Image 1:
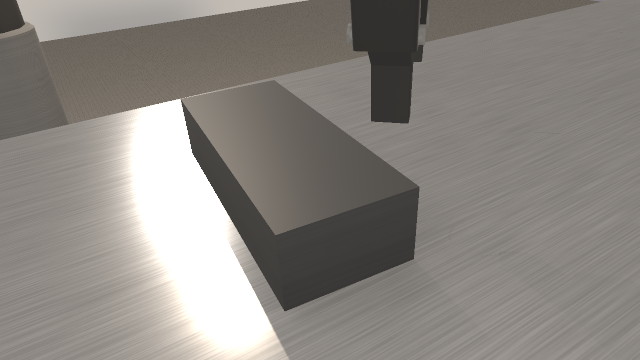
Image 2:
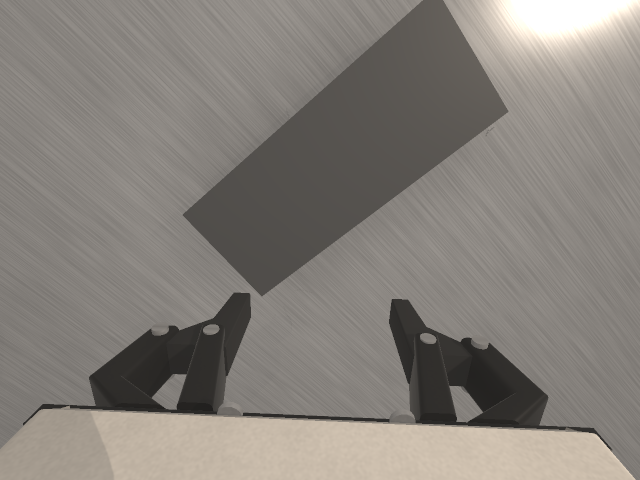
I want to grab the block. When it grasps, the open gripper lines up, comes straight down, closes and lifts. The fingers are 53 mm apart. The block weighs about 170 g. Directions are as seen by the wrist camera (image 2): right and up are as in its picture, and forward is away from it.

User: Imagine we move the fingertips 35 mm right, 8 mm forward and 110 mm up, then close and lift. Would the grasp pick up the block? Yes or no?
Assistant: No
